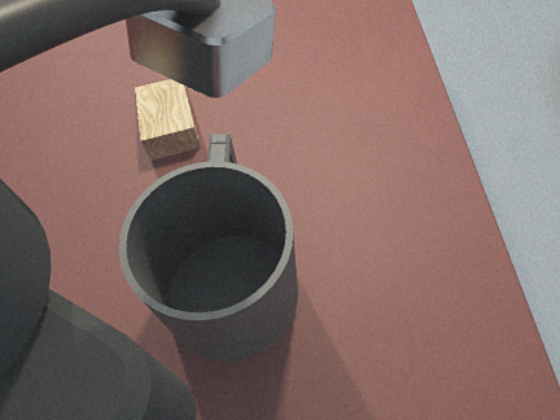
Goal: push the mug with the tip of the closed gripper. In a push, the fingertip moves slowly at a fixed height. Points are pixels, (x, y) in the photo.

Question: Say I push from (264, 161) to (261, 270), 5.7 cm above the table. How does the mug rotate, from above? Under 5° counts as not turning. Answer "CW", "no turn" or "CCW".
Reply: CW
